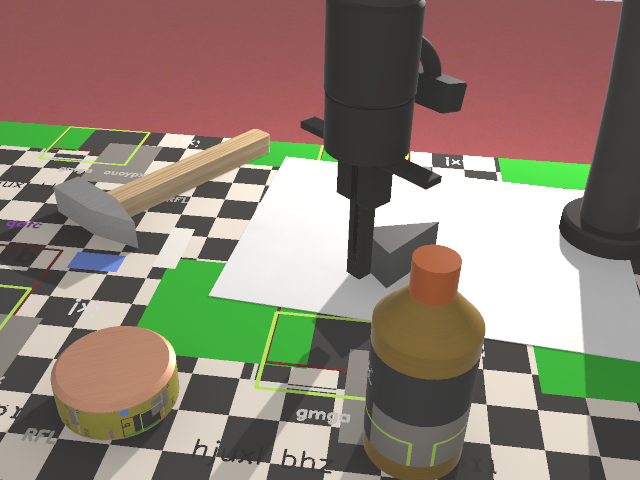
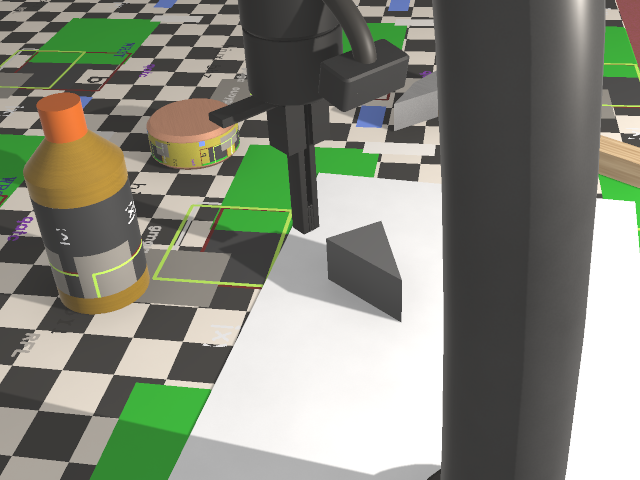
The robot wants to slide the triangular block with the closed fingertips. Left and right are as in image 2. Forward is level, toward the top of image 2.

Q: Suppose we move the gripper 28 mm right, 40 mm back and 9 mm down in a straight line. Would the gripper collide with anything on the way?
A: Yes.
